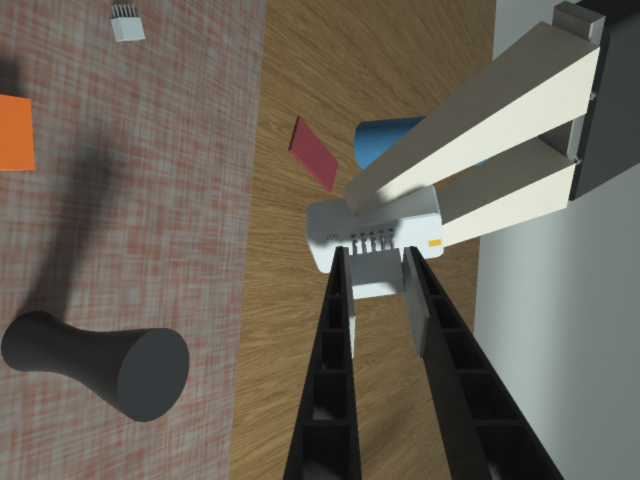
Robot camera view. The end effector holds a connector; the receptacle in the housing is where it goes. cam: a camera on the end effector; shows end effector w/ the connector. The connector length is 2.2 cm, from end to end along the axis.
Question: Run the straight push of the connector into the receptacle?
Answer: Yes. It's lined up and straight, so guide it straight in.

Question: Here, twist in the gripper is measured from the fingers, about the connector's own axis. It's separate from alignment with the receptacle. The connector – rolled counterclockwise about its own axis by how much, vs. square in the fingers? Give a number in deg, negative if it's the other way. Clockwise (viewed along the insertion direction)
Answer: +14

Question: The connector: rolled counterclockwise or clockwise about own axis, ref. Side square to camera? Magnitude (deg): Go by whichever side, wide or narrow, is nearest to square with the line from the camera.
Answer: counterclockwise, 6°
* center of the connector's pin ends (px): (373, 241)
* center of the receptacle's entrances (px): (372, 236)
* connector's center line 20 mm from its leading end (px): (377, 285)
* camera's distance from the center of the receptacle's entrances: 18.3 cm
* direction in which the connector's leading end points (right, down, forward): [0.00, -0.77, 0.64]
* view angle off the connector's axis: 50°
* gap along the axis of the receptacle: 2.4 mm
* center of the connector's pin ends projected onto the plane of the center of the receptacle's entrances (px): (372, 236)
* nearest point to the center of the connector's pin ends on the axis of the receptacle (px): (373, 241)
